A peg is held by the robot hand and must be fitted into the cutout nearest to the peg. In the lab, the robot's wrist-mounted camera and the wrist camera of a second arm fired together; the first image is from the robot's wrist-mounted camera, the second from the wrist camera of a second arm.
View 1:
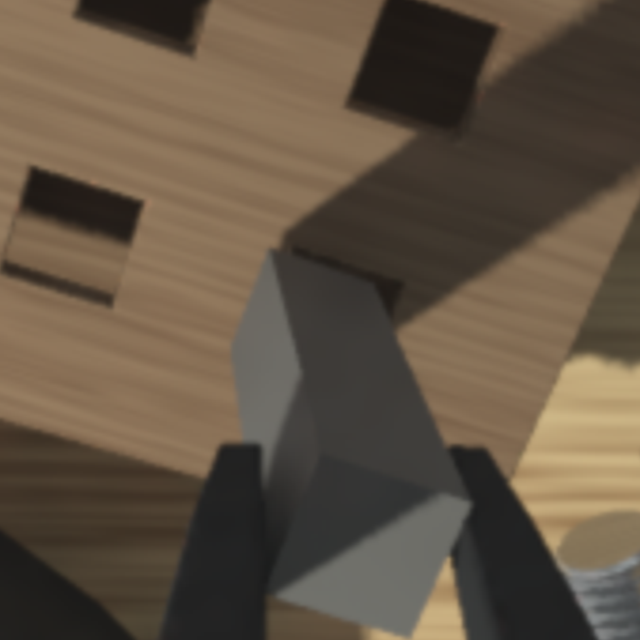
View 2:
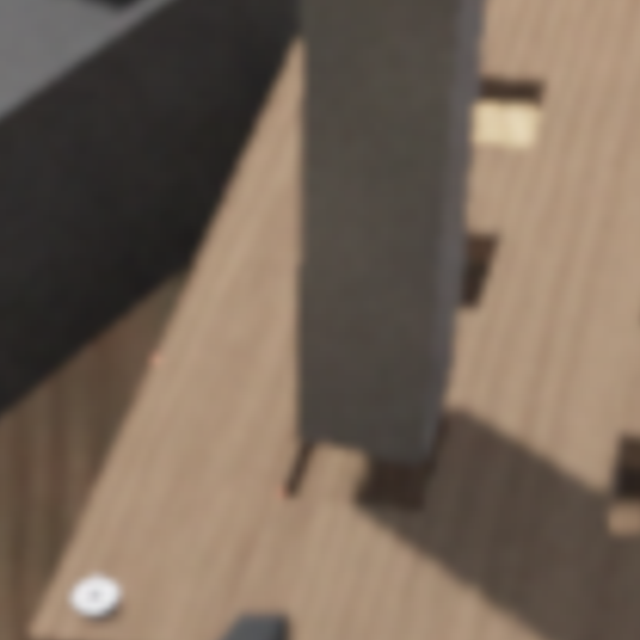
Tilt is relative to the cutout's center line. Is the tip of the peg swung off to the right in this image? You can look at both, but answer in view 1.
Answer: No.

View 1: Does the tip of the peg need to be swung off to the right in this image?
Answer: Yes.

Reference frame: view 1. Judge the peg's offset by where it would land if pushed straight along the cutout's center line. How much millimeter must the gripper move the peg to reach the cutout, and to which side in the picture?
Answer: 3.4 mm to the right

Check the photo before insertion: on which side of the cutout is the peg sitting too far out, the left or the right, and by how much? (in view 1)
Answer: The left, 3.4 mm

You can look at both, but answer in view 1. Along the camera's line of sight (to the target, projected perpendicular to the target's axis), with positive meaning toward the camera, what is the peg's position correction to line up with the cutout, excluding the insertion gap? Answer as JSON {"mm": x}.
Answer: {"mm": -1.8}

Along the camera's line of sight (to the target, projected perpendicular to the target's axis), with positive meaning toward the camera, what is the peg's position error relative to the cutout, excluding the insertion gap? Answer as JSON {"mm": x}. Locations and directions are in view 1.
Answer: {"mm": 1.8}

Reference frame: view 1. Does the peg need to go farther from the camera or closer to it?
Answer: Farther from the camera, by 1.8 mm.

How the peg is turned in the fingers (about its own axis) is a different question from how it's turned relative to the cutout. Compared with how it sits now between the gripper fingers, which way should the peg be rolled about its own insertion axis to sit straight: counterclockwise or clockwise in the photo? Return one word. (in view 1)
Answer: counterclockwise

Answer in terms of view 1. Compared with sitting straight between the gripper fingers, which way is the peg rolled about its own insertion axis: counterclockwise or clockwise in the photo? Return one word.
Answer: clockwise

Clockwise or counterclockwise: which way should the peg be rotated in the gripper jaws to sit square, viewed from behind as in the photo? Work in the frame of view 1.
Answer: Counterclockwise

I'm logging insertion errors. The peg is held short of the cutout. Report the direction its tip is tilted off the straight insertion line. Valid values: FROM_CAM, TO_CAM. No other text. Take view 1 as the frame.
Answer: FROM_CAM

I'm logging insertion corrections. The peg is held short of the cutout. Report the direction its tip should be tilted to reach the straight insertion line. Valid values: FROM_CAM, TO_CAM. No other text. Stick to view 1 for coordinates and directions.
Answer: TO_CAM

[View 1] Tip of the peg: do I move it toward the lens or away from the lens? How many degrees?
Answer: Toward the lens, 6.4°
